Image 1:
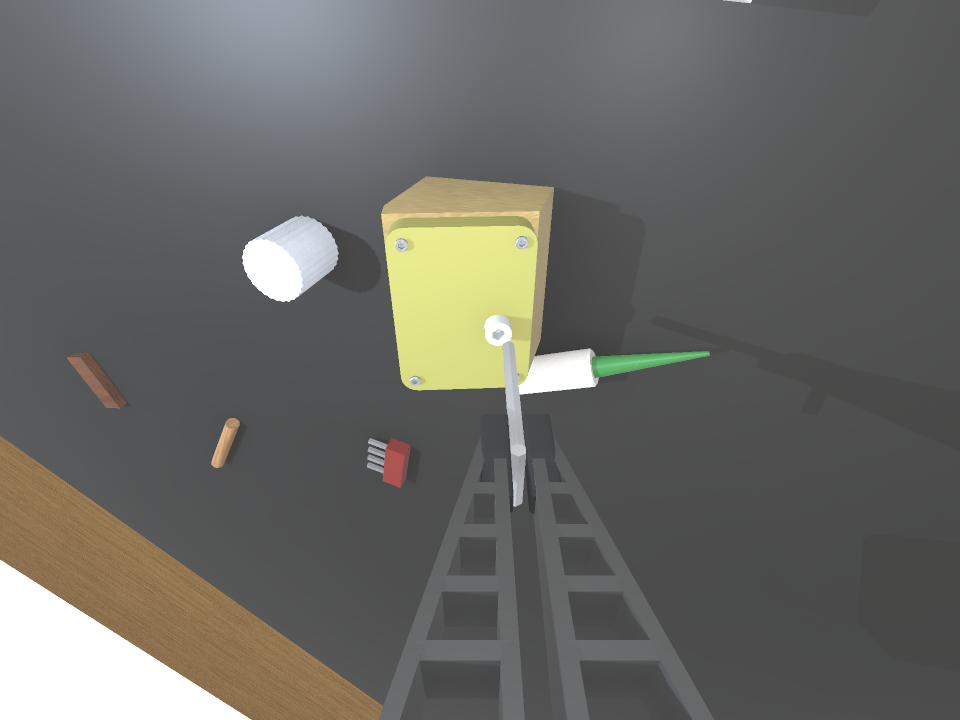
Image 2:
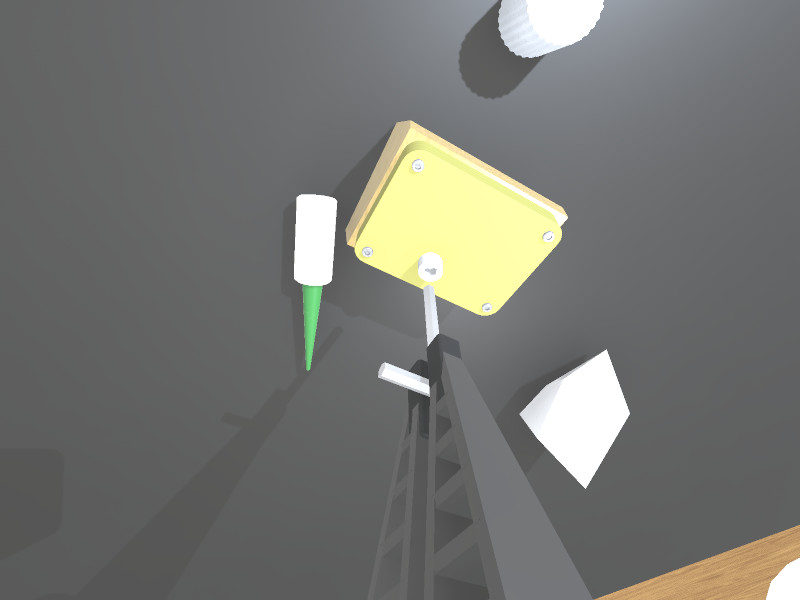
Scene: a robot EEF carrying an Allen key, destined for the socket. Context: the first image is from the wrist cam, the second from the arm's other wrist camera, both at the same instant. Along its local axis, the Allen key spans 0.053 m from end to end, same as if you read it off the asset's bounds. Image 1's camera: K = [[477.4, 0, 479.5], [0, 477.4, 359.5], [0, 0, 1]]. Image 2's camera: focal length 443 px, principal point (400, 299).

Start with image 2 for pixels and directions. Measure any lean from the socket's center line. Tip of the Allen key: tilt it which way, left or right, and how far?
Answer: 2° to the right
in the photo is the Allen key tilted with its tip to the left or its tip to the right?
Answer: left
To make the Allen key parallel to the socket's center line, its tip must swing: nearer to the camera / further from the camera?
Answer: Nearer
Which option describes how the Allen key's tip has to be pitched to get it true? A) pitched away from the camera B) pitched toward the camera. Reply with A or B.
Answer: B
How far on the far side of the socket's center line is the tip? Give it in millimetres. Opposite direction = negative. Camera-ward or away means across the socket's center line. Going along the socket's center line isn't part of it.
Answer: 2
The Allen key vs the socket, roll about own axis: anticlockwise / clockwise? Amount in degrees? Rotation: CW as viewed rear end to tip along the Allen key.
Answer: 0 degrees
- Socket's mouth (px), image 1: (498, 335)
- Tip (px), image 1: (508, 345)
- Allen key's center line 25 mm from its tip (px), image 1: (512, 392)
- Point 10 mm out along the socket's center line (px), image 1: (501, 351)
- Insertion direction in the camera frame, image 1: [-0.05, -0.58, 0.81]
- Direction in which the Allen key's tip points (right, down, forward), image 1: [0.00, -0.58, 0.81]
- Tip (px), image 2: (428, 289)
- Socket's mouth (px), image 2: (430, 272)
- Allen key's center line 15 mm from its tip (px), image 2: (431, 313)
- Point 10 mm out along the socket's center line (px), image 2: (431, 287)
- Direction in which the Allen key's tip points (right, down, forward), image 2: [0.00, -0.58, 0.81]
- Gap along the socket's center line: 7 mm
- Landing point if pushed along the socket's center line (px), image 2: (428, 277)
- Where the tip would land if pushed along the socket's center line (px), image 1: (506, 334)
